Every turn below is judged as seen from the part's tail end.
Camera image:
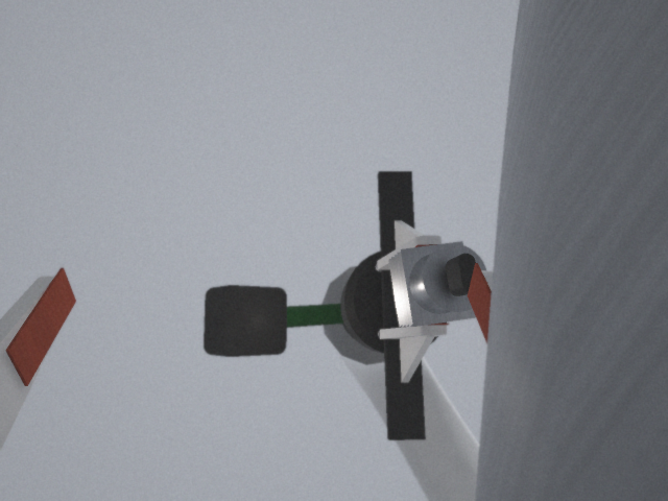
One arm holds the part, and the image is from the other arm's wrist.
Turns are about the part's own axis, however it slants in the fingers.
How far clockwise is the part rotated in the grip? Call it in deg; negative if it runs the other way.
+7
